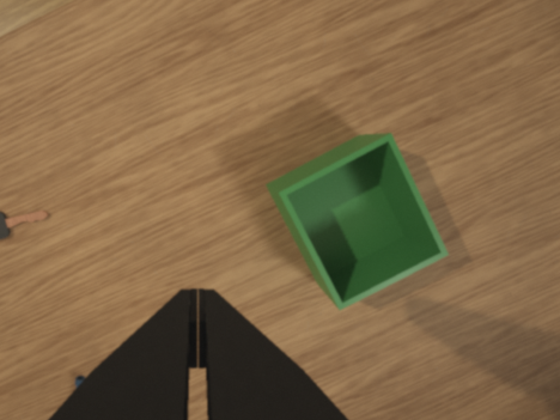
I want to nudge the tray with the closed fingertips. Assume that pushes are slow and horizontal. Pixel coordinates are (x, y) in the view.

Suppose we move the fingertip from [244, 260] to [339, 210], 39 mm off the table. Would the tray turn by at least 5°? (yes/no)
yes
